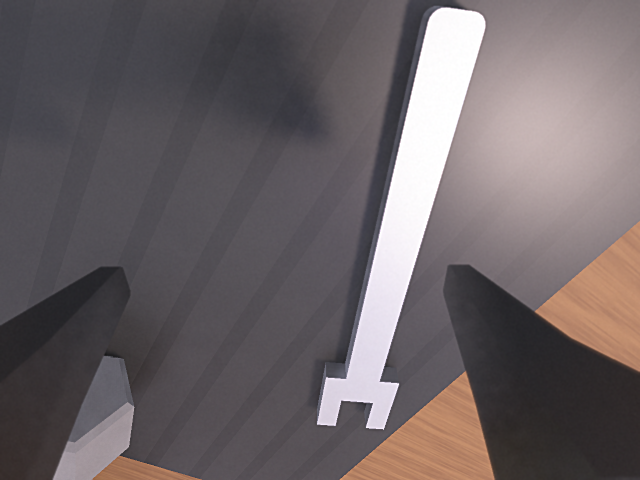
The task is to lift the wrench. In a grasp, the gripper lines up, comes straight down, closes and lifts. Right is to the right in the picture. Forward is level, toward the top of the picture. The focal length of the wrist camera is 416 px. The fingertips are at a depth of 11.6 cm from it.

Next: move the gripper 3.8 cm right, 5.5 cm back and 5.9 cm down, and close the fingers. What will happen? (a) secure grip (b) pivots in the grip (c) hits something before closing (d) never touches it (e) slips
a

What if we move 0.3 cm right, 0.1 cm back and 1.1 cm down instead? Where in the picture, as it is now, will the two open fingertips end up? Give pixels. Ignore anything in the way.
(151, 259) and (444, 258)

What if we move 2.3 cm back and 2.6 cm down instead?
(170, 286) and (416, 284)

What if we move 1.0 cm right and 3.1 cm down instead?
(189, 224) and (450, 222)

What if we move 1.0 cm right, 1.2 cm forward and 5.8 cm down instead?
(203, 161) and (436, 159)

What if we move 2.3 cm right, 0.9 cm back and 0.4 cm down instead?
(215, 296) and (513, 295)

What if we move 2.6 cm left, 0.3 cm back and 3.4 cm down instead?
(91, 227) and (344, 225)

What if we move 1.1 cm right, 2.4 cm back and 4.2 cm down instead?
(210, 263) and (436, 262)

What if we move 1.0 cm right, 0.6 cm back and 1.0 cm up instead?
(156, 319) and (489, 317)
